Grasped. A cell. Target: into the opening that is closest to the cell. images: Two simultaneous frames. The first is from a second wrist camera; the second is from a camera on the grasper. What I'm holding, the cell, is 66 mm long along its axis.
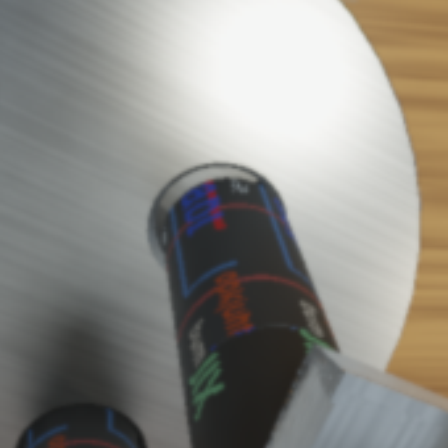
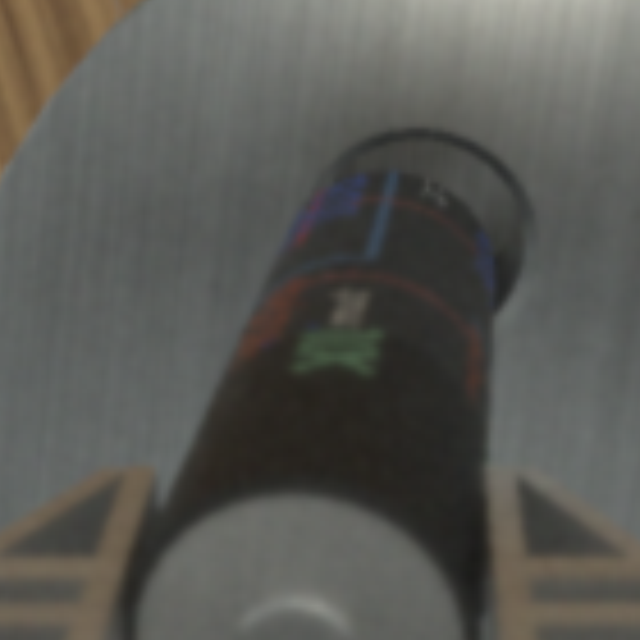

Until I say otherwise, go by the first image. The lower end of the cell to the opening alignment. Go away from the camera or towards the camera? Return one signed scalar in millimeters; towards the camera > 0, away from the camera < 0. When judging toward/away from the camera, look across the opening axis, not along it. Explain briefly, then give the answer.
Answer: The first image: tip at (226, 234), opening at (218, 227)
The second image: tip at (387, 275), opening at (417, 247)
Let g be the gap along the axis, d the offset away from the first image's camera, and s the offset to the right in the first image
s ≈ 0.8 mm
In the first image it looks 1.2 mm out along the axis: 0.44 g + 0.9 d - 0.01 s = 1.2
In the second image it looks 2.8 mm out along the axis: 0.27 g - 0.7 d - 0.67 s = 2.8
Solving: g = 7.0 mm, d = -2.1 mm
=> -2.1
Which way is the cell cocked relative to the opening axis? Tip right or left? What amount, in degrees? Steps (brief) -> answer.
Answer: Tip at (226, 234)
30 mm back along its center line: (254, 343)
If it were straight, that would be at (257, 344)
The difference has a component of 2.2 px left
At about 8.43 px/mm, that's 2.2 / 8.43 = 0.3 mm
Its rear end leans asin(0.3 / 30) = 1° that way, so its tip points right
=> 1° right
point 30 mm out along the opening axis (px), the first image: (246, 330)
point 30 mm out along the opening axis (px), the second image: (395, 357)
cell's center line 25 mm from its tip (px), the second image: (363, 376)
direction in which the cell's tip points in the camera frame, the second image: [0.06, -0.24, 0.97]
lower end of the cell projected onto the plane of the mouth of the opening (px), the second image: (392, 253)
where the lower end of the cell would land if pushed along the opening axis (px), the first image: (220, 214)
